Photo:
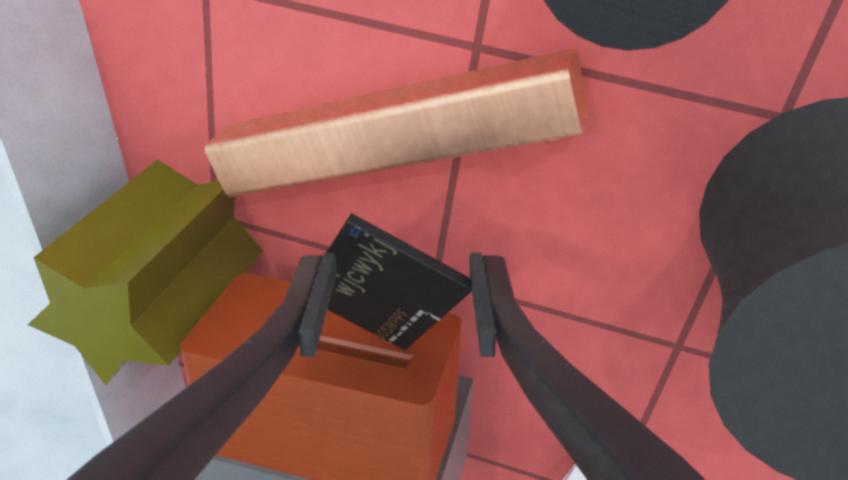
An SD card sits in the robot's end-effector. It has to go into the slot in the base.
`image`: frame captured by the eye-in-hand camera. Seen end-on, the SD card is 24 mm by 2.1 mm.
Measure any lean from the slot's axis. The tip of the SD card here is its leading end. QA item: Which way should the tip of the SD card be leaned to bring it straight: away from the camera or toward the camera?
The tip should be leaned 29° toward the camera.

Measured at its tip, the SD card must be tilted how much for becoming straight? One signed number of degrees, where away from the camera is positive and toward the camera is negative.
-29°

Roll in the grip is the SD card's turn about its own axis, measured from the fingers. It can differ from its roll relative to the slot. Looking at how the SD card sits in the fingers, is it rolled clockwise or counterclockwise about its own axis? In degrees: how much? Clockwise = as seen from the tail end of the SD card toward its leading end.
Clockwise, 21°

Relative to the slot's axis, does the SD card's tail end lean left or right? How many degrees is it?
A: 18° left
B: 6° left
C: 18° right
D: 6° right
C

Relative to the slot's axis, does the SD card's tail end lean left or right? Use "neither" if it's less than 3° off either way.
Right

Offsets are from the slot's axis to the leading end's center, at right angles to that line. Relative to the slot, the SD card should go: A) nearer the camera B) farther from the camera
A

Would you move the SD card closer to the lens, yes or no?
Yes

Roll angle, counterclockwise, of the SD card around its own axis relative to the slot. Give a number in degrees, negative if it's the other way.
+1
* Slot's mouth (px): [350, 349]
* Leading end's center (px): [354, 319]
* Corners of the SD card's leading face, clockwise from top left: [303, 287], [408, 342], [404, 350], [299, 295]
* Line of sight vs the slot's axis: 48°
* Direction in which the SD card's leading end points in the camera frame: [-0.38, 0.44, 0.81]
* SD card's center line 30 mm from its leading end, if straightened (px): [349, 190]
